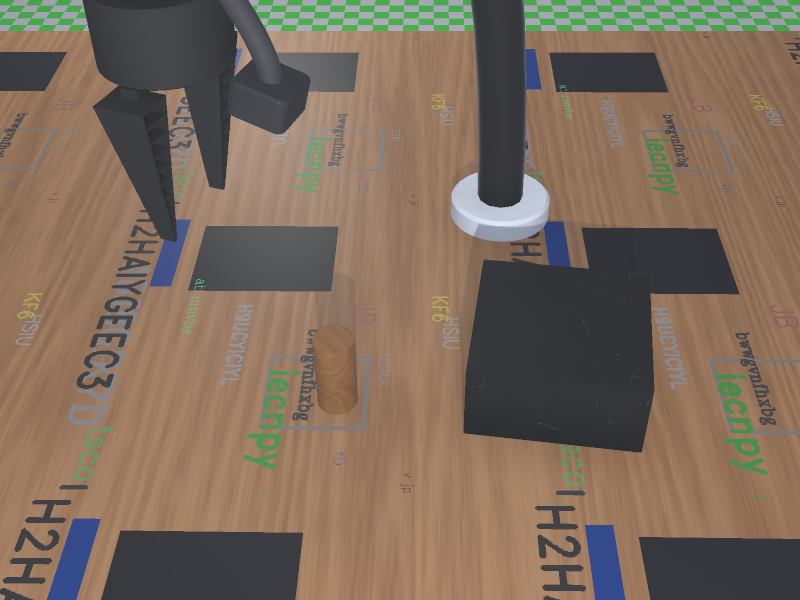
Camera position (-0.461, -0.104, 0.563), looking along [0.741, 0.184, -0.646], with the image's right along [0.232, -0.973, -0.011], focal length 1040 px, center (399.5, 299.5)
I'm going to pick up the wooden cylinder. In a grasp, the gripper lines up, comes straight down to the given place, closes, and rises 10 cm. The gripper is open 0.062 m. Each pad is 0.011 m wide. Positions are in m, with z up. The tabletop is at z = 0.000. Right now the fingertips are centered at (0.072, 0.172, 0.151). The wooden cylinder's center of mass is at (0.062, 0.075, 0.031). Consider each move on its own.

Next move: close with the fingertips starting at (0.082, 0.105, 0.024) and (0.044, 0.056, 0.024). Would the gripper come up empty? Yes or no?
No

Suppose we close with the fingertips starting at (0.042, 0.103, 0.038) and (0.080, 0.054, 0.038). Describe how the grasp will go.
It's held firmly, and lifts cleanly.

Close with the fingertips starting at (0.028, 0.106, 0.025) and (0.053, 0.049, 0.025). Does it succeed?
No.

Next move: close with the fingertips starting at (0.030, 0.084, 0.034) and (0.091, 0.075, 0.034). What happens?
It's held firmly, and lifts cleanly.

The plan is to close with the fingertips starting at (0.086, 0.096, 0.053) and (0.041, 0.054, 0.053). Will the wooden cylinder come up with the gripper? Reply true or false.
true

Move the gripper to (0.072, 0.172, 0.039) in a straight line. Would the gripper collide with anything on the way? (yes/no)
no
